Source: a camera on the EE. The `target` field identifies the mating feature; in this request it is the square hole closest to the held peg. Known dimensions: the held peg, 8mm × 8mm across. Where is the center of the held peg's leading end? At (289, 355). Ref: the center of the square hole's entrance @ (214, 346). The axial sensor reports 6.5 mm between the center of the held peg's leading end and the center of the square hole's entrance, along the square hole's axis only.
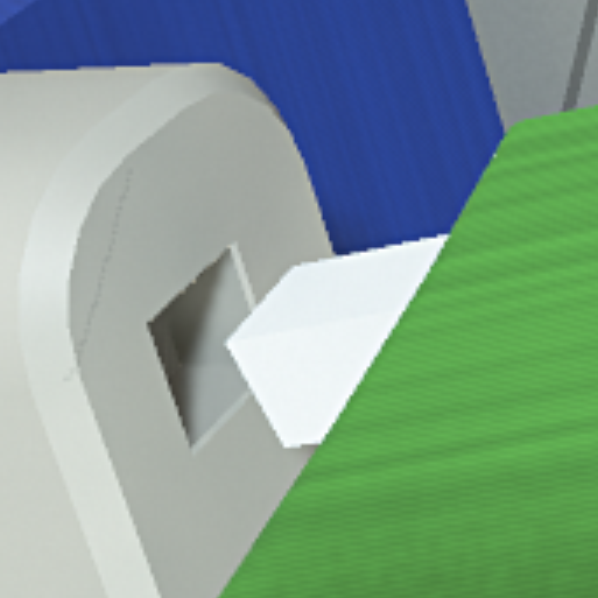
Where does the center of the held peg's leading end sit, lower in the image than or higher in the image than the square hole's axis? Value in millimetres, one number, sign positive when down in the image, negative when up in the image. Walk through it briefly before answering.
Tip at (289, 355), square hole at (214, 346)
Gap along the axis ≈ 6.5 mm
Pushed straight in, it lands at (205, 354)
Its miss has a component of 8.5 px down in the image
Scale that way ≈ 16.08 px/mm
Offset = 8.5 / 16.08 = 0.5 mm
So: 0.5
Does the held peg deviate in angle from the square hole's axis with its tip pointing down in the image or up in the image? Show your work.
Tip at (289, 355)
10 mm back along its center line: (413, 332)
If it were straight, that would be at (423, 357)
The difference has a component of 24.3 px up in the image
At about 16.84 px/mm, that's 24.3 / 16.84 = 1.4 mm
Its back end leans asin(1.4 / 10) = 8° that way, so its tip points down in the image
So: down
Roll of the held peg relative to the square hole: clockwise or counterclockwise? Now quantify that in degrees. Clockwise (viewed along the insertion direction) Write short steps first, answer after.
Across its tip, its midline runs from (260, 303) to (317, 406)
Matched to the square hole, that would run from (261, 301) to (315, 409)
So it's rolled about 3° counterclockwise
So: 3° counterclockwise
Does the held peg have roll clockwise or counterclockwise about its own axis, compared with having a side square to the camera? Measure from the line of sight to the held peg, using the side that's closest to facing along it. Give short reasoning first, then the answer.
Across its tip, its midline runs from (260, 303) to (317, 406)
Square to the camera, that would run from (280, 291) to (297, 420)
So it's rolled about 30° counterclockwise
So: counterclockwise
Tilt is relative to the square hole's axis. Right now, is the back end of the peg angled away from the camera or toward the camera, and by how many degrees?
Toward the camera, 6 degrees
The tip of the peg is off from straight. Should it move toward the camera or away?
toward
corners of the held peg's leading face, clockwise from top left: (293, 266), (348, 367), (284, 447), (225, 342)
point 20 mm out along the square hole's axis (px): (480, 348)
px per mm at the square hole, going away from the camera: 9.9
